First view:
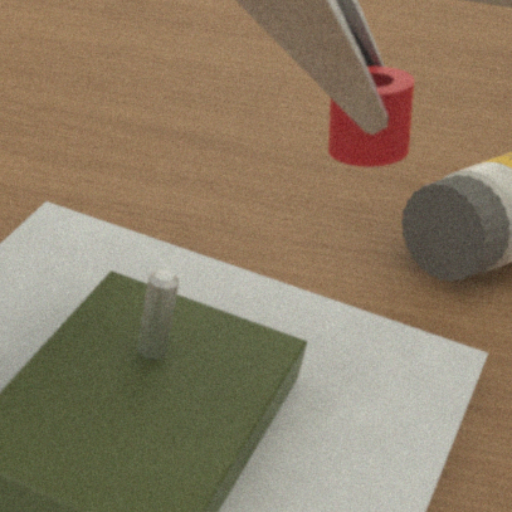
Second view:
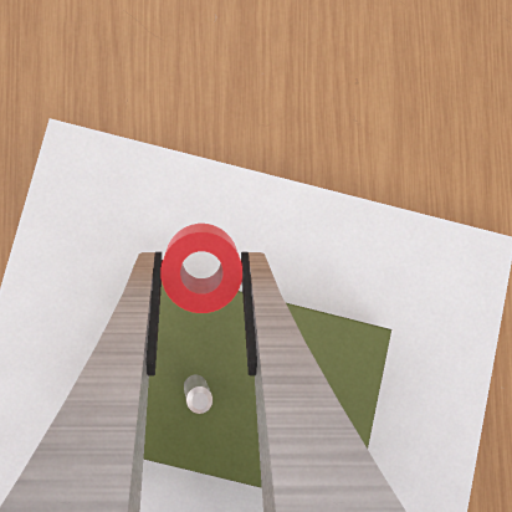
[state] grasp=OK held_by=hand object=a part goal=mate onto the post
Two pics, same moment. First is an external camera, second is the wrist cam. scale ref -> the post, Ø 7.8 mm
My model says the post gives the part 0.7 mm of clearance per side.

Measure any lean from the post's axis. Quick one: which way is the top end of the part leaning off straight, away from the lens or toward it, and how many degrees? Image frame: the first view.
Away from the lens, 3.5°
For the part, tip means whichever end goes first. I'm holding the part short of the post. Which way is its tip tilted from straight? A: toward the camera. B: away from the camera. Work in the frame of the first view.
A
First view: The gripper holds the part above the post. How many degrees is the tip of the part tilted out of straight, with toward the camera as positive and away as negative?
+3.5°
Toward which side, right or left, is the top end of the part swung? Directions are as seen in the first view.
left
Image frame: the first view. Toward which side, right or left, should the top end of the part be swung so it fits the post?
right
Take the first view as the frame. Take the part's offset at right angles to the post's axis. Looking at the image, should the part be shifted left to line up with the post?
Yes
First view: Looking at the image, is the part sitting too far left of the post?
No
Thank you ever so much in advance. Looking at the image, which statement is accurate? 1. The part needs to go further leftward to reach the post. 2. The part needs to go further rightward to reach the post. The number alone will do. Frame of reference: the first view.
1
